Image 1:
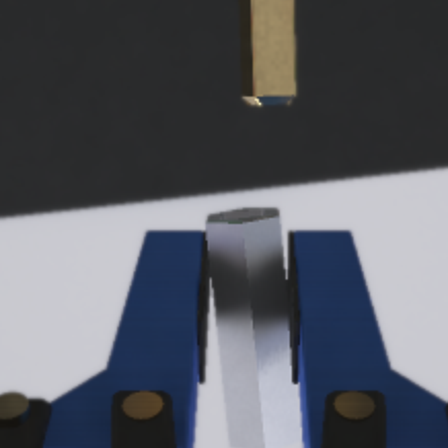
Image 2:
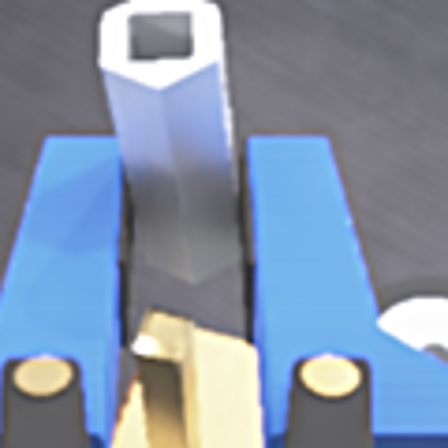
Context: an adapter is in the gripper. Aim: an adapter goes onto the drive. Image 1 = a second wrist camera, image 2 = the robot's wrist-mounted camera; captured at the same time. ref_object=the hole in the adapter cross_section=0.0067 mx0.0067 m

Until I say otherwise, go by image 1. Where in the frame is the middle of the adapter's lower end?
[242, 214]
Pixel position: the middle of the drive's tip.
[268, 104]
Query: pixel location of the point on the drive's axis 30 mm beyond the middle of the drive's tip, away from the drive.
[273, 306]
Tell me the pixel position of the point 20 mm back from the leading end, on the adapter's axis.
[255, 341]
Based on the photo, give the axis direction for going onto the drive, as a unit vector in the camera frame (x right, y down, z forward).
[-0.03, -0.99, -0.16]
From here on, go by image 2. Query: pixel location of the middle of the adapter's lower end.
[194, 239]
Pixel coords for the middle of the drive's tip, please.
[163, 329]
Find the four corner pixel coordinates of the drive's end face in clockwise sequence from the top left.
[151, 306], [189, 317], [177, 352], [137, 341]
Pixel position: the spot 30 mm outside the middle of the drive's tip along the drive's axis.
[151, 198]
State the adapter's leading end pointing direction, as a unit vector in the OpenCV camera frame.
[0.10, 0.60, 0.79]
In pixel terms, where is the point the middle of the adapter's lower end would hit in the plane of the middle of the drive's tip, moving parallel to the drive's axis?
[197, 306]
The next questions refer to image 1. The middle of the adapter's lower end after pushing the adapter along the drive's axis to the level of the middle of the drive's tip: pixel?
[239, 104]
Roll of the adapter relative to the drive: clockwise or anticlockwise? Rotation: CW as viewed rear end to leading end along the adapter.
anticlockwise
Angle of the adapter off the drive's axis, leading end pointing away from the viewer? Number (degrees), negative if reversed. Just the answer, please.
-1
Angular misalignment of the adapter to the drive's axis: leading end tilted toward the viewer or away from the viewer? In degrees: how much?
1° toward
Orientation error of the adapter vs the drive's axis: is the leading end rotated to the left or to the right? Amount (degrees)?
4° left
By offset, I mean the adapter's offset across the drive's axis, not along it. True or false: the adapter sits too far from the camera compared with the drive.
True
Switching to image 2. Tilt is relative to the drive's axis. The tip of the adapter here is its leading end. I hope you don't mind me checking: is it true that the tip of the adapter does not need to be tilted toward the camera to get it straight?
Yes
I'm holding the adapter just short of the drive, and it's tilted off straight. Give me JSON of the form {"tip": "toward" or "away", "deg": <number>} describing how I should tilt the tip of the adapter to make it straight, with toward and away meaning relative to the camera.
{"tip": "away", "deg": 2}
